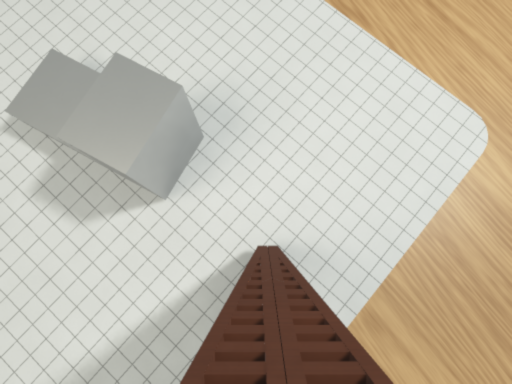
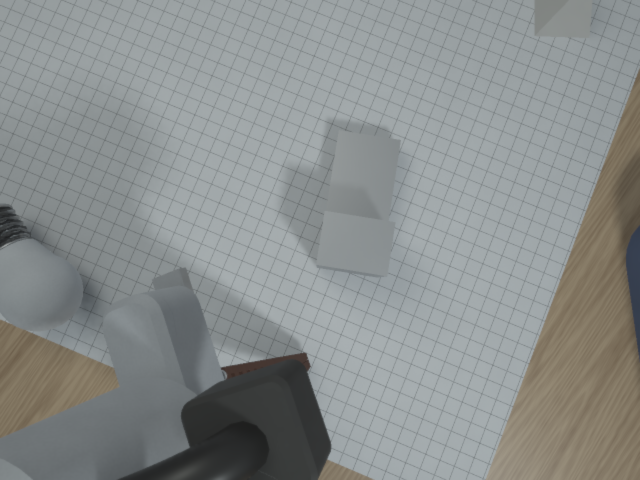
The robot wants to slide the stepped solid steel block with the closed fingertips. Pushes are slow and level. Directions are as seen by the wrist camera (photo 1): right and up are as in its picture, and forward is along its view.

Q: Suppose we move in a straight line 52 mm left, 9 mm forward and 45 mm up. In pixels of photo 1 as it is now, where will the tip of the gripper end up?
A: (158, 160)

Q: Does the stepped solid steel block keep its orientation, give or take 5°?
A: Yes

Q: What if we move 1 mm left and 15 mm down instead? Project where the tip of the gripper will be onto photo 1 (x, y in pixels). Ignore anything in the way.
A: (266, 291)
